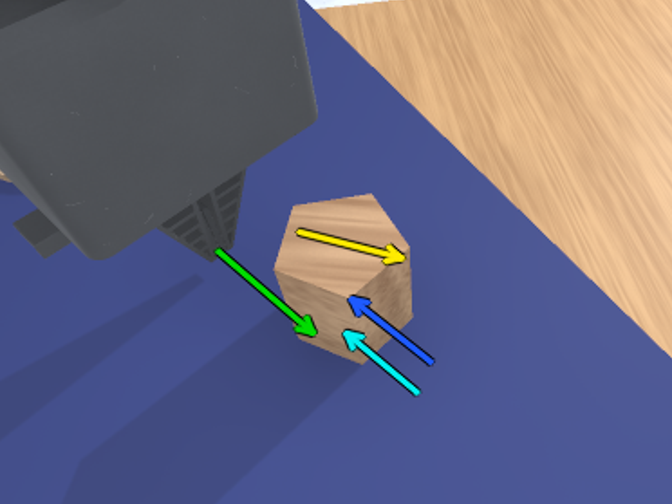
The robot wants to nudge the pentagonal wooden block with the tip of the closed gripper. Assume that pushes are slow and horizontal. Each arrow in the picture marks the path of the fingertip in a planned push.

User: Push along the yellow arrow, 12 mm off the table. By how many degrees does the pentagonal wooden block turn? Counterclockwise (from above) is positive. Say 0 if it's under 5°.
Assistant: -53
